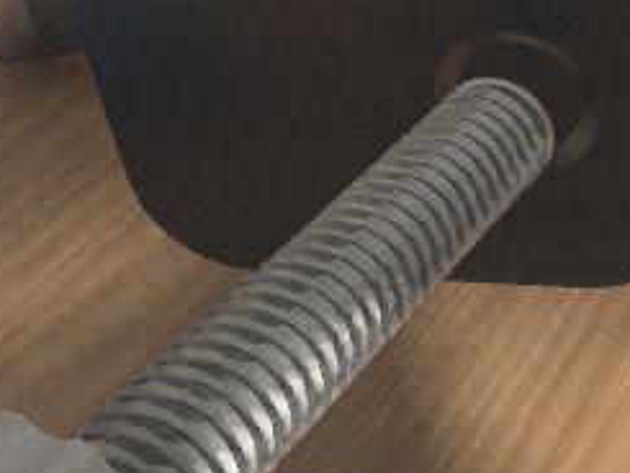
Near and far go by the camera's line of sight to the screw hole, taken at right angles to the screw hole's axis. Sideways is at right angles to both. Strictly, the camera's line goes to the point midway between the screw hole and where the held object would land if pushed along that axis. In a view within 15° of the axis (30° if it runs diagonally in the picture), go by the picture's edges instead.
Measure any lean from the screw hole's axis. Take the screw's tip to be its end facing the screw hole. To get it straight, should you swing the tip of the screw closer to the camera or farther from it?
closer
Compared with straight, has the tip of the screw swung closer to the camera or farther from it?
farther
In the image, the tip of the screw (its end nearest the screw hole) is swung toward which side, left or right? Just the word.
right
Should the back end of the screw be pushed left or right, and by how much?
Right, 10°
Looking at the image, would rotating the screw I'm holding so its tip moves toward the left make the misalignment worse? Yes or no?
No
